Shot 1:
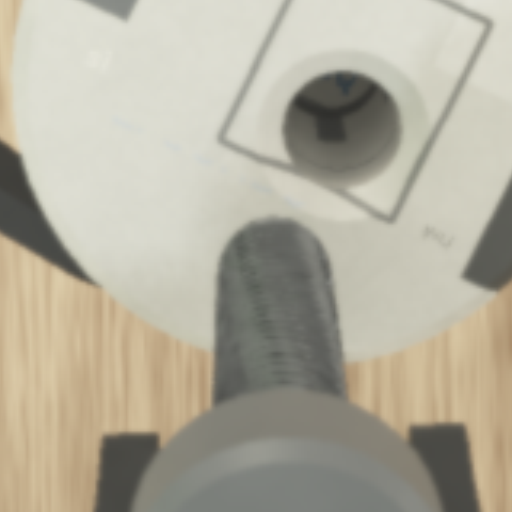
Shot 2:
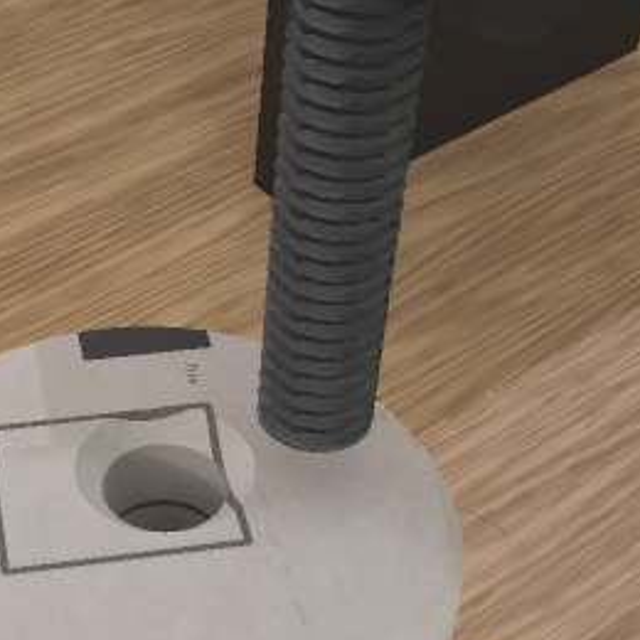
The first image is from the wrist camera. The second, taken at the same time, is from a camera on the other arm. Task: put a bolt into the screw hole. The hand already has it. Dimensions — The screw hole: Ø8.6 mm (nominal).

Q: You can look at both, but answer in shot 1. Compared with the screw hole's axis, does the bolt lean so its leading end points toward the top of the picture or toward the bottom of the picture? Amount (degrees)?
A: 1° up
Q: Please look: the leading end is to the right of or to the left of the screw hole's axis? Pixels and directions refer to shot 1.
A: left
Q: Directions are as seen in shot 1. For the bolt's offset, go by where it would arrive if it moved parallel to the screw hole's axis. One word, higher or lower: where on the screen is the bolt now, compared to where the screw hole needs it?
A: lower
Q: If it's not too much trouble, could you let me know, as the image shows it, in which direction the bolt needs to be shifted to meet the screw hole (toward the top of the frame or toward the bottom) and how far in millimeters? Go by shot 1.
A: Toward the top of the frame, 9 mm
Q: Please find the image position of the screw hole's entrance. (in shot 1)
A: [343, 135]
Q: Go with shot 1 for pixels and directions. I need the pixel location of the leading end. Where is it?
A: [274, 269]
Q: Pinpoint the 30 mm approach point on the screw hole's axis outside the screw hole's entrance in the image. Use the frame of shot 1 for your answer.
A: [366, 249]
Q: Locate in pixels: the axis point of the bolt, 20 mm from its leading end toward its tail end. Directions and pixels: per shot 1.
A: [278, 368]
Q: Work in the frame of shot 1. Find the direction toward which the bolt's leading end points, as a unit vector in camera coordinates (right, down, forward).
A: [0.00, -0.17, 0.99]
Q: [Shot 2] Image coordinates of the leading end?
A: [314, 416]
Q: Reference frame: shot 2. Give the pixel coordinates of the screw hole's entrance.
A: [165, 467]
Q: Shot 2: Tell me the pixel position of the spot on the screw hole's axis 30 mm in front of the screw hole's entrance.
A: [170, 77]
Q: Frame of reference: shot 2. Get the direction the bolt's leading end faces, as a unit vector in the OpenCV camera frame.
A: [-0.02, 0.78, 0.62]
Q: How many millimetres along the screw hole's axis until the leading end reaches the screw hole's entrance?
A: 4 mm
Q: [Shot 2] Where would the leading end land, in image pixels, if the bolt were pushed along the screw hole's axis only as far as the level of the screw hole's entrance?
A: [310, 456]
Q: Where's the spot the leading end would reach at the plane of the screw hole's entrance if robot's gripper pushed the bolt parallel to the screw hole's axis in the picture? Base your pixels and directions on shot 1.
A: [273, 255]
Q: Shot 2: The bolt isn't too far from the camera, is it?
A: Yes, it is.
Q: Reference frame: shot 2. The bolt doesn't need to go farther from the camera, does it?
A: No, it doesn't.
